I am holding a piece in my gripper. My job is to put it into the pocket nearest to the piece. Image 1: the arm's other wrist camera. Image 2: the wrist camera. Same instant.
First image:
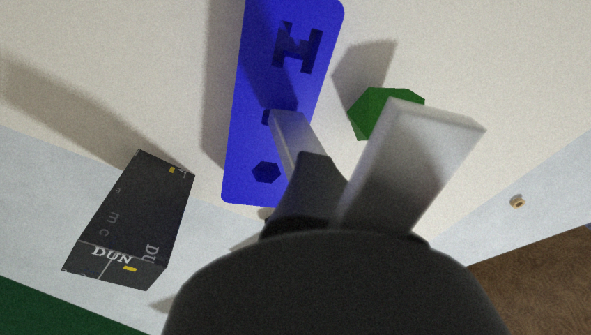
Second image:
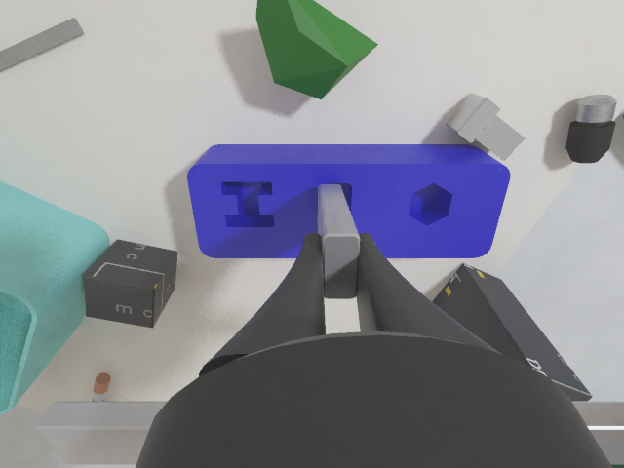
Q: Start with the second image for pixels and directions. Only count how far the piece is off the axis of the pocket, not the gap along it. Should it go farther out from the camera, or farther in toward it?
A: Farther out from the camera, 3.3 mm.
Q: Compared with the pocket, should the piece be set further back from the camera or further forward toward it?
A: Further back
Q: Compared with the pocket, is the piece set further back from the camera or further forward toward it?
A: Further forward
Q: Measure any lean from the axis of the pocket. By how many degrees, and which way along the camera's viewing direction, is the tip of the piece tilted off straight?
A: 8° away from the camera
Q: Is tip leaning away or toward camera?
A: away
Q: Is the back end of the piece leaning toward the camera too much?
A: Yes
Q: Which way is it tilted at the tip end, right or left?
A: left
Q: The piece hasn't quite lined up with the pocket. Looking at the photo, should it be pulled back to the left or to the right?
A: It should be pulled back to the right.
